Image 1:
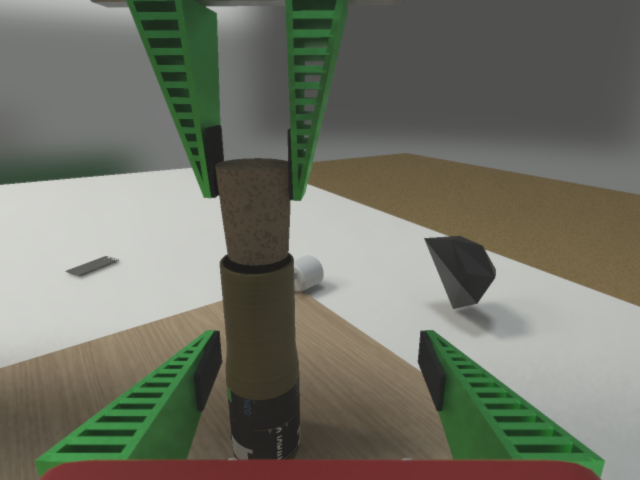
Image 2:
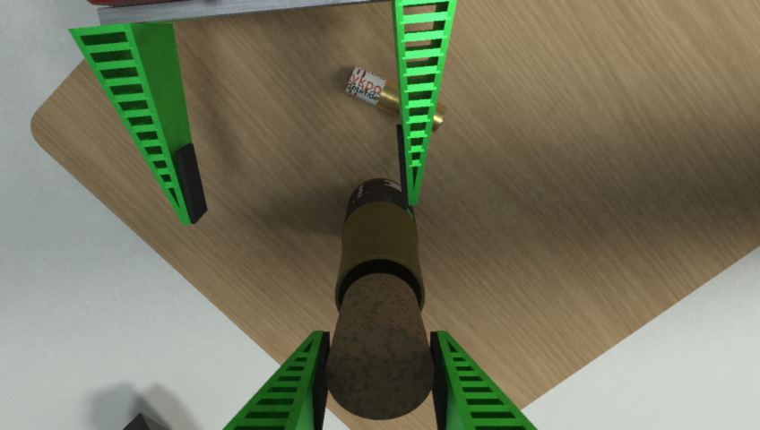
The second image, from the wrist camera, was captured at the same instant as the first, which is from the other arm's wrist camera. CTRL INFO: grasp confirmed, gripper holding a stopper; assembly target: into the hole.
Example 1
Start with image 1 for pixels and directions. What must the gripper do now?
Shift the stopper 0.7 mm left and 3.0 mm towards the camera. Then guide it straight in.
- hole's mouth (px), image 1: (257, 259)
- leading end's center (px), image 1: (258, 253)
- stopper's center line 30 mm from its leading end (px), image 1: (255, 186)
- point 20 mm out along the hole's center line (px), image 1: (254, 215)
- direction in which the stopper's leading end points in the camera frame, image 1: [-0.01, 0.94, 0.35]
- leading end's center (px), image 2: (380, 307)
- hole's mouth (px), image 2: (379, 297)
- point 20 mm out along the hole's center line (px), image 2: (379, 326)
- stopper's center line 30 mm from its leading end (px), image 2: (380, 355)
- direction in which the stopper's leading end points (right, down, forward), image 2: [0.00, -0.31, 0.95]
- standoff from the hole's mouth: 1.8 mm
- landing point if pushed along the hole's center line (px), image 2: (380, 305)
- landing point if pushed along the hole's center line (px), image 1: (258, 256)
